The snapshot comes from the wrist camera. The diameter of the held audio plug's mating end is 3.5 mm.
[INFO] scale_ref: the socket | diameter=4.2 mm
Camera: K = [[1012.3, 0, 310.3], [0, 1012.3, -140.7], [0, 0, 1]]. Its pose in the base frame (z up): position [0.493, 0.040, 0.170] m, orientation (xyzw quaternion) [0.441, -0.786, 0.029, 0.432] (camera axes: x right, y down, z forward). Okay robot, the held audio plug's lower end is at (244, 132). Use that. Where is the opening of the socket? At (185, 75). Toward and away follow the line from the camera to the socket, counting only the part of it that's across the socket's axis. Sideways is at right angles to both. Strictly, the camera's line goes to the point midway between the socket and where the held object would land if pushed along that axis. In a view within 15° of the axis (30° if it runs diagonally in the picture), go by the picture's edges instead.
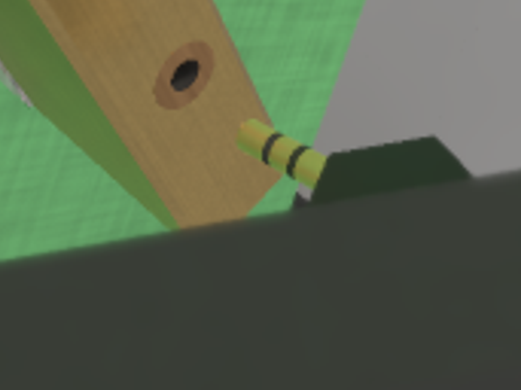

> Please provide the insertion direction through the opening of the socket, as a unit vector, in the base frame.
[0.00, 0.00, -1.00]
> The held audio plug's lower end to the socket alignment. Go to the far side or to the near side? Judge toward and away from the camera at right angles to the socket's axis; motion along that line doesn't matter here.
Far side
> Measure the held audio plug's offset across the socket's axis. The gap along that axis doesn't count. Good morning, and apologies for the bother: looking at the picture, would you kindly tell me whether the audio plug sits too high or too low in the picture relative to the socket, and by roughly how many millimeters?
Too low, by 1.1 mm
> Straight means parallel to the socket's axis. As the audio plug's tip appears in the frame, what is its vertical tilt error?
Tip tilted down
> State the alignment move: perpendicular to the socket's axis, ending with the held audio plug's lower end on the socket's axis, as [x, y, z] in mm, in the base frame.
[-0.9, -1.4, 0.0]
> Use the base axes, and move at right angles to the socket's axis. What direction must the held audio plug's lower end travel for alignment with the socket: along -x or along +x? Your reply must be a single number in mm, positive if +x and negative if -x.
-0.9
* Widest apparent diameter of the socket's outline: 37 px
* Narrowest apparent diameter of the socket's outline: 22 px
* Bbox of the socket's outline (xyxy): [170, 58, 199, 91]
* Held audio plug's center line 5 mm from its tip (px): (278, 151)
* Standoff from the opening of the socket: 12.2 mm
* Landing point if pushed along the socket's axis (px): (173, 79)
